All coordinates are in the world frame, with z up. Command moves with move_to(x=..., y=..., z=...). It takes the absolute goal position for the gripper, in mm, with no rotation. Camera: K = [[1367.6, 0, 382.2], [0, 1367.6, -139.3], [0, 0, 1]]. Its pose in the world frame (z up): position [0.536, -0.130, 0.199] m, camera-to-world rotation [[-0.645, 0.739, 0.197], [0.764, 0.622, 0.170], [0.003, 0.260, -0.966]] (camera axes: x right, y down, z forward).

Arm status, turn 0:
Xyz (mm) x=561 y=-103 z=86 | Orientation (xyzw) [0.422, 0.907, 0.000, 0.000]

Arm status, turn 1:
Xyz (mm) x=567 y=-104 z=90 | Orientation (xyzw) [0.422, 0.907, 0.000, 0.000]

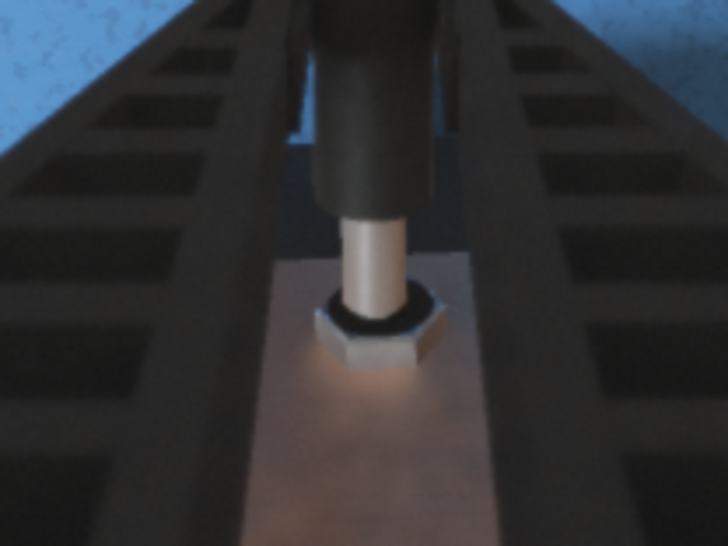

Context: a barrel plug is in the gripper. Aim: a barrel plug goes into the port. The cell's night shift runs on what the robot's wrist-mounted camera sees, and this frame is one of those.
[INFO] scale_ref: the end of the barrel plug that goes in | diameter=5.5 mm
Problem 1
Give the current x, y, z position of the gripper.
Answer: x=567 y=-104 z=90
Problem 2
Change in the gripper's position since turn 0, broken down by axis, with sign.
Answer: x=6 y=-1 z=4
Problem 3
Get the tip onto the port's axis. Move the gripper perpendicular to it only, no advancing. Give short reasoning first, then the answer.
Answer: Now at x=567 y=-104 z=90
Move by x=0 y=0 z=-12
x: 567 + 0 = 567
y: -104 + 0 = -104
z: 90 - 12 = 78
Answer: move_to(x=567, y=-104, z=78)
